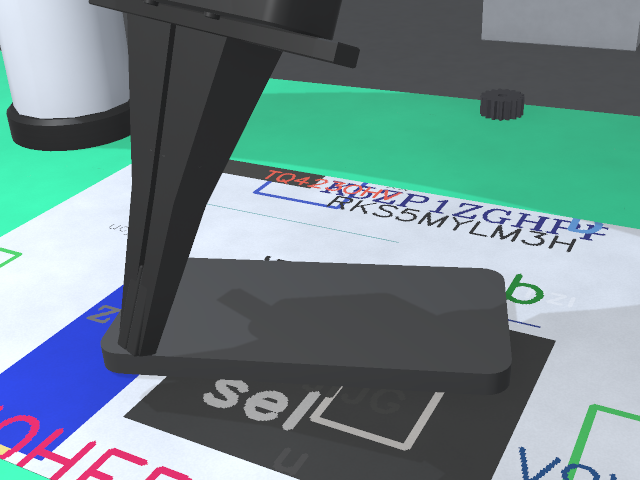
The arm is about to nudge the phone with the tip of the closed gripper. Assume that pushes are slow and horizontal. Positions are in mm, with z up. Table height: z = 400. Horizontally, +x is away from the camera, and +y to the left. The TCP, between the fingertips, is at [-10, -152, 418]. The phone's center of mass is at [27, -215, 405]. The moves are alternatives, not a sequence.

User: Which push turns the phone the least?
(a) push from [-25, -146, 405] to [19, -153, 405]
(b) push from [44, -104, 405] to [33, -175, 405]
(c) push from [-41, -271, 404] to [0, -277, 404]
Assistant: (b)
